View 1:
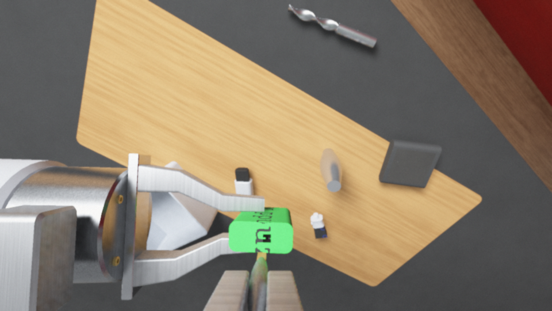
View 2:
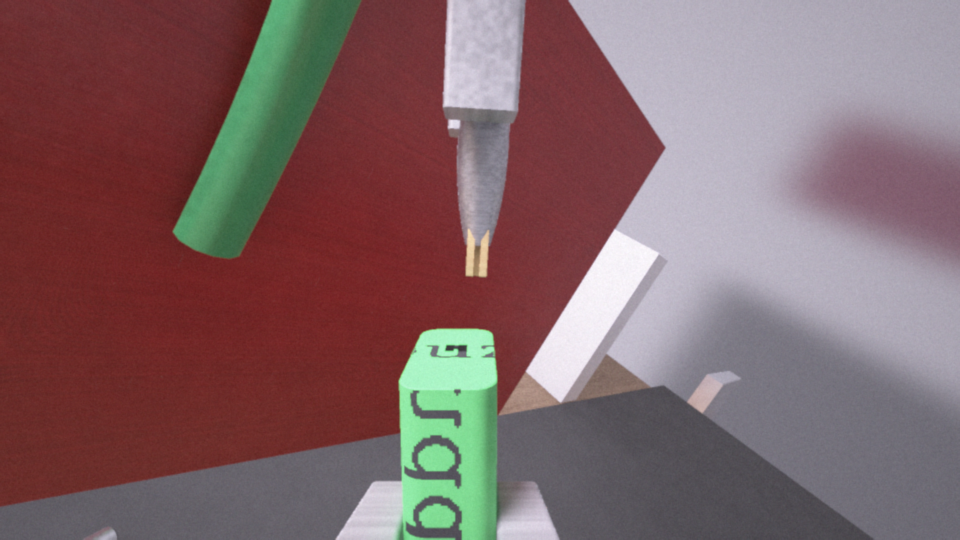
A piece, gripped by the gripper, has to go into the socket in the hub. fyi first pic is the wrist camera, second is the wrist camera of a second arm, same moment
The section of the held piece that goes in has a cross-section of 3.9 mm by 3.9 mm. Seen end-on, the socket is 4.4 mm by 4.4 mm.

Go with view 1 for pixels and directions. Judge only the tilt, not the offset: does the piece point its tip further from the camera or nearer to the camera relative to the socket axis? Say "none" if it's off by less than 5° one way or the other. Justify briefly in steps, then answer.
Tip at (262, 256)
30 mm back along its center line: (257, 292)
If it were straight, that would be at (255, 287)
The difference has a component of 4.3 px further from the camera
At about 2.89 px/mm, that's 4.3 / 2.89 = 1.5 mm
Its back end leans asin(1.5 / 30) = 3° that way, so its tip points nearer to the camera
Final answer: none
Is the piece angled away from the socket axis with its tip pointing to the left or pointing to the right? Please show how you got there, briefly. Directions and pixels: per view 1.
Tip at (262, 256)
30 mm back along its center line: (257, 292)
If it were straight, that would be at (255, 287)
The difference has a component of 3.8 px to the right
At about 2.84 px/mm, that's 3.8 / 2.84 = 1.3 mm
Its back end leans asin(1.3 / 30) = 2° that way, so its tip points to the left
Final answer: Left
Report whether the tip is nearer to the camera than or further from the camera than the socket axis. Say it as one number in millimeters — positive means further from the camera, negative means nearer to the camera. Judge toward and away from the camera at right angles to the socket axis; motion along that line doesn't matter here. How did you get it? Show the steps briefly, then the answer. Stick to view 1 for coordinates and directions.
View 1: tip at (262, 256), socket at (266, 238)
View 2: tip at (475, 275), socket at (456, 347)
Let g be the gap along the axis, d the offset away from view 1's camera, and s the offset to the right in view 1
s ≈ -0.5 mm
In view 1 it looks 8.3 mm out along the axis: 0.29 g + 0.96 d + 0.01 s = 8.3
In view 2 it looks 13.9 mm out along the axis: 0.95 g - 0.07 d + 0.3 s = 13.9
Solving: g = 15.1 mm, d = 4.1 mm
Final answer: +4.1
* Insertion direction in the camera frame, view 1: [0.03, 0.04, 1.00]
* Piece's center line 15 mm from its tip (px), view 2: (480, 198)
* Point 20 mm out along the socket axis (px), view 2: (455, 249)
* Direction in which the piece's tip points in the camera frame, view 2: [-0.06, 0.99, 0.10]
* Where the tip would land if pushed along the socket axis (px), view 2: (475, 349)
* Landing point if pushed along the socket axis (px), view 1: (264, 245)
